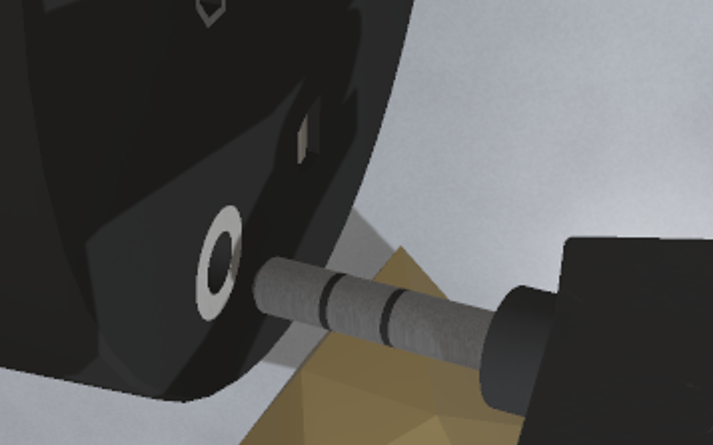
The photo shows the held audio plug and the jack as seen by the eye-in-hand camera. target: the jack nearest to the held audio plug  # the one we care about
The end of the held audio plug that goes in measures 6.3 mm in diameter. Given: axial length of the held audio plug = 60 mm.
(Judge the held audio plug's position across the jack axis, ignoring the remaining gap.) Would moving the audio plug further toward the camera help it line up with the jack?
Yes

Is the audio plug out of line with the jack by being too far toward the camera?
No

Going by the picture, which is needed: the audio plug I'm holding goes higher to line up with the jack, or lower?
higher

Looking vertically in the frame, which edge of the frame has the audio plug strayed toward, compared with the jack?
The bottom edge

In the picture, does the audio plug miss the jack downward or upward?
It misses downward in the picture.

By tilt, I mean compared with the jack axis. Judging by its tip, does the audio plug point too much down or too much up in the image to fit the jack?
up

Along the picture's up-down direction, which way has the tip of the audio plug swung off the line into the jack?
Upward

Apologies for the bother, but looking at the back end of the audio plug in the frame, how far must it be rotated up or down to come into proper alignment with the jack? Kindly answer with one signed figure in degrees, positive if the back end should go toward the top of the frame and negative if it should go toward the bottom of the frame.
+3°

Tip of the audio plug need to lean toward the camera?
Yes

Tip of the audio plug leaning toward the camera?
No
